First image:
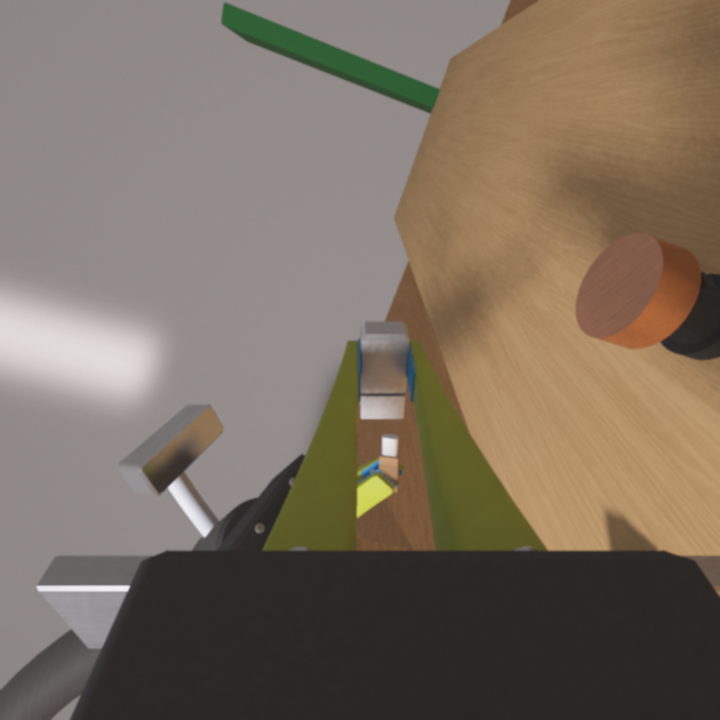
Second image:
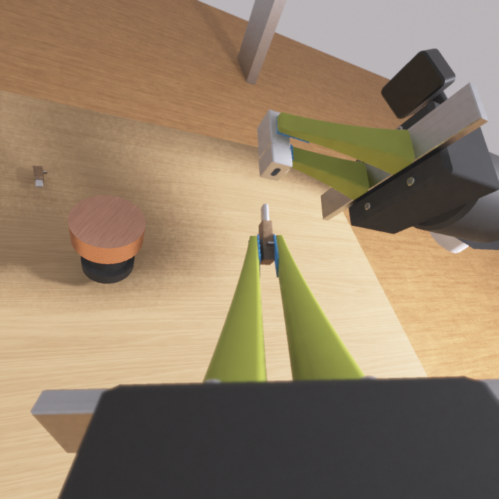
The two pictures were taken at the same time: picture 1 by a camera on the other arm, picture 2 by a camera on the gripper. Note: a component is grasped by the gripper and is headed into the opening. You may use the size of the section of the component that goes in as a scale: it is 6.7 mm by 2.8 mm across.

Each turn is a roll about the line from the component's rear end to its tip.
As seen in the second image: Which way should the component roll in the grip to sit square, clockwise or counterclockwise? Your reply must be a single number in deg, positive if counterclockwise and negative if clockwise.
14
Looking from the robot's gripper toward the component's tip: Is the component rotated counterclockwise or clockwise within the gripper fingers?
clockwise
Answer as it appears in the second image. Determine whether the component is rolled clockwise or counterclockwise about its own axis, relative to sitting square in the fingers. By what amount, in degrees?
clockwise, 14°
